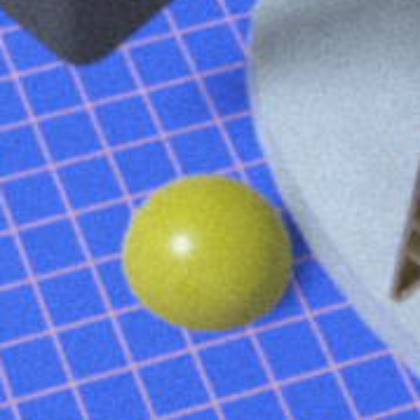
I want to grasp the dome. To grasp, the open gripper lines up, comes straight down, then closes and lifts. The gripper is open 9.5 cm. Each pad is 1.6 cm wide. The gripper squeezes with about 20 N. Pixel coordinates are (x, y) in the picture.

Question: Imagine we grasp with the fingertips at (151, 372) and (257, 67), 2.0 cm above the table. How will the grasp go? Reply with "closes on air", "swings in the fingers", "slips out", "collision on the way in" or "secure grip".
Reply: slips out
